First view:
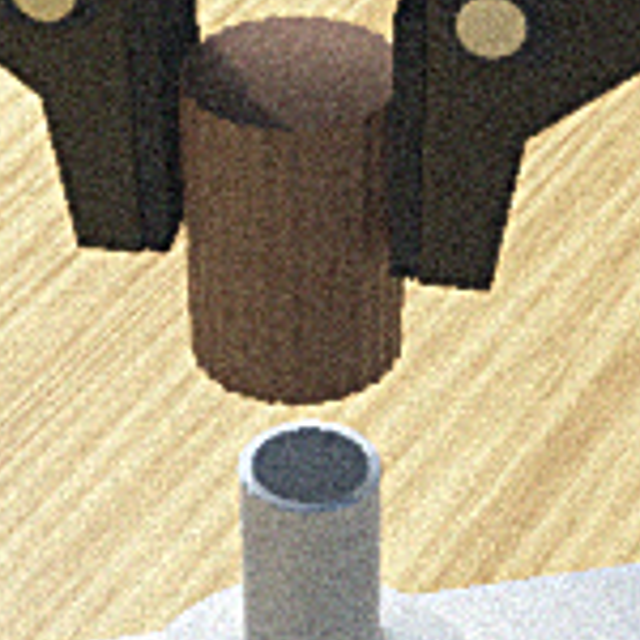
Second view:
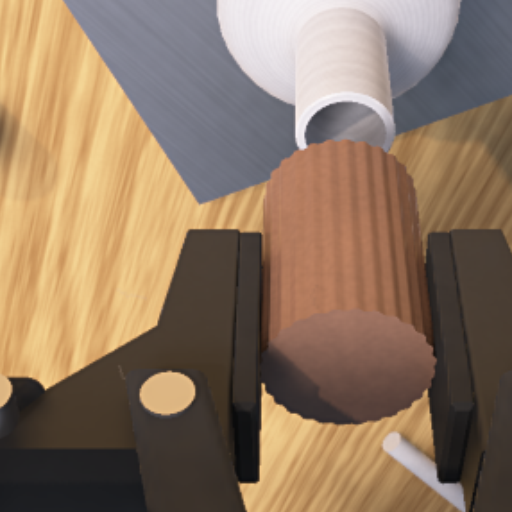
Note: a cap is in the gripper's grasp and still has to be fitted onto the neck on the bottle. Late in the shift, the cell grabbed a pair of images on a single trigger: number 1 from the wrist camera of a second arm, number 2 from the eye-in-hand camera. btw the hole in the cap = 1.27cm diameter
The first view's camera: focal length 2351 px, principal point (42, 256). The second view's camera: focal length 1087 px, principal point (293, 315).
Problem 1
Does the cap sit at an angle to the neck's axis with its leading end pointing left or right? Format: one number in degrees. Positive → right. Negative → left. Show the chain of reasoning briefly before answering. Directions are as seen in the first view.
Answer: Leading end at (296, 340)
20 mm back along its center line: (292, 124)
If it were straight, that would be at (292, 124)
The difference has a component of 0.1 px right
At about 13.57 px/mm, that's 0.1 / 13.57 = 0.0 mm
Its tail end leans asin(0.0 / 20) = 0° that way
=> 0
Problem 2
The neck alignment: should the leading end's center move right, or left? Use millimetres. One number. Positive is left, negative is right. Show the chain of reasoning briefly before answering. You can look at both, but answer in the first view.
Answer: Leading end at (296, 340), neck at (309, 464)
Gap along the axis ≈ 12.3 mm
Pushed straight on, it lands at (298, 460)
Its miss has a component of 11.6 px left
Scale that way ≈ 12.3 px/mm
Offset = 11.6 / 12.3 = 0.9 mm
=> -0.9
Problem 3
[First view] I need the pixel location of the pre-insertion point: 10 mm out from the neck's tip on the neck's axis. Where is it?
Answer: (308, 367)
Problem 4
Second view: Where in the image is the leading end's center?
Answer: (339, 200)
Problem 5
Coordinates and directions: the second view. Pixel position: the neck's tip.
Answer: (345, 135)
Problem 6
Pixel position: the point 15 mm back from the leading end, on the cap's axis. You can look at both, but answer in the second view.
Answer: (344, 297)
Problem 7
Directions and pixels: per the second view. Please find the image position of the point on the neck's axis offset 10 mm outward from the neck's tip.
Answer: (348, 189)
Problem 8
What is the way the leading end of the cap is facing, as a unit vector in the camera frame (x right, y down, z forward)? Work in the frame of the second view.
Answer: [0.00, -0.72, 0.69]
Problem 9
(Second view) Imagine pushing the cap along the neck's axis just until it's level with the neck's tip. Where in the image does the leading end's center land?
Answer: (336, 132)
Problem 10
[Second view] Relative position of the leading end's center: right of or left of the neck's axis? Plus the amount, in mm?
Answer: 1.0 mm left
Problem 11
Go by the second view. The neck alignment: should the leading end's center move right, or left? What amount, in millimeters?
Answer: 1.0 mm right
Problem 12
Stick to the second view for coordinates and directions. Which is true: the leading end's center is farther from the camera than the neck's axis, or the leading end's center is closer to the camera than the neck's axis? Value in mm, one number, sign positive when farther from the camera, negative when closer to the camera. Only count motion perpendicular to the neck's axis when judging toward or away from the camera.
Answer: -0.4
